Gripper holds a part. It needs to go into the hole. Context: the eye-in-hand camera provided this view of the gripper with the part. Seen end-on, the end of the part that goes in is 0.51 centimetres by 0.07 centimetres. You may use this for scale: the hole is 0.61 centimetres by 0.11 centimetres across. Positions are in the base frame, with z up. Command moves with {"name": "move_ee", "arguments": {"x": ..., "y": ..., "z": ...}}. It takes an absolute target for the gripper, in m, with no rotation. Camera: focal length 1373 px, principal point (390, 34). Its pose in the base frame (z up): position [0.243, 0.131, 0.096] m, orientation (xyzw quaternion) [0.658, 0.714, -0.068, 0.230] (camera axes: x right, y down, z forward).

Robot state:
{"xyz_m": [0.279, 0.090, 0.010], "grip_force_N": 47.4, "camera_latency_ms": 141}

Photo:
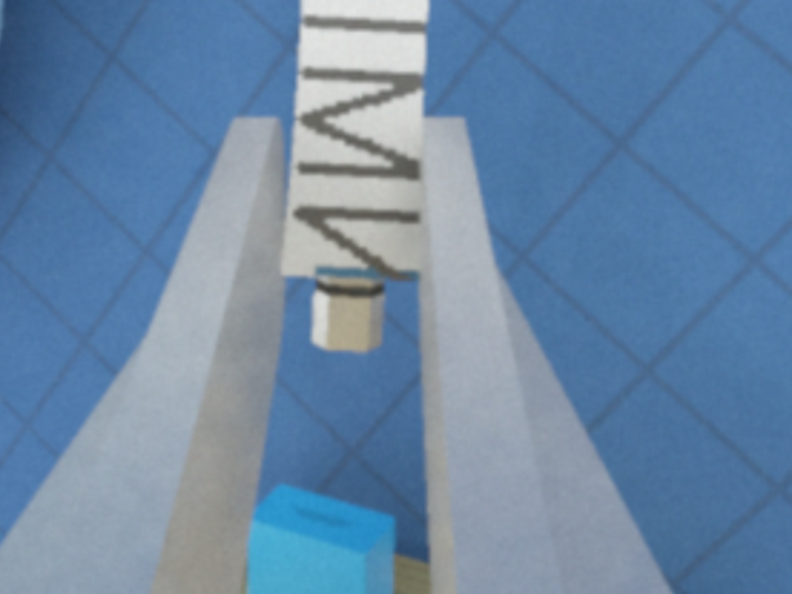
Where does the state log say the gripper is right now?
[0.279, 0.090, 0.010]
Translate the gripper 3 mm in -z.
{"name": "move_ee", "arguments": {"x": 0.279, "y": 0.090, "z": 0.007}}
